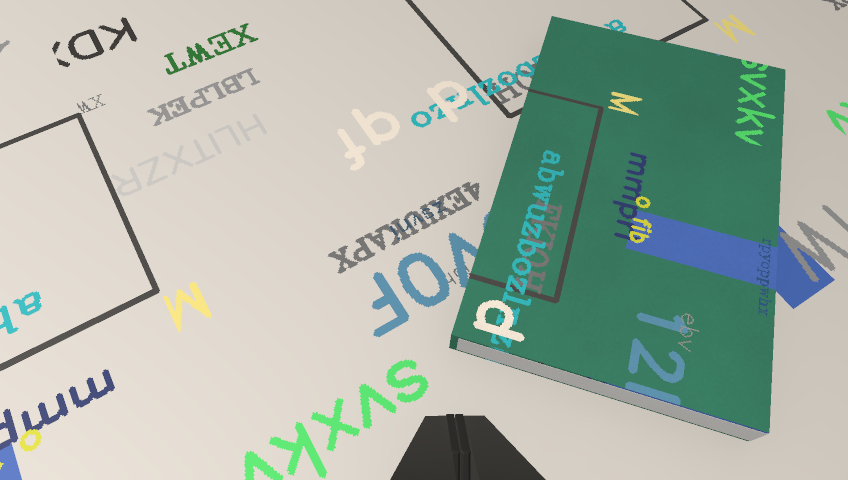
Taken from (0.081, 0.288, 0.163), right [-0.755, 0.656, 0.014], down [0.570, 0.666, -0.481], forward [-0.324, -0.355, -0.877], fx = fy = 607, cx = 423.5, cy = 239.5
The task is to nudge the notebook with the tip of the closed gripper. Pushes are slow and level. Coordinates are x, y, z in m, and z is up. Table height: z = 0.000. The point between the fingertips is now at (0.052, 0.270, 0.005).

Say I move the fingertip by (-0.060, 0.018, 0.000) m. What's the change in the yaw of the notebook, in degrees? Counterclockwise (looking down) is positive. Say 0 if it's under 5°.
17
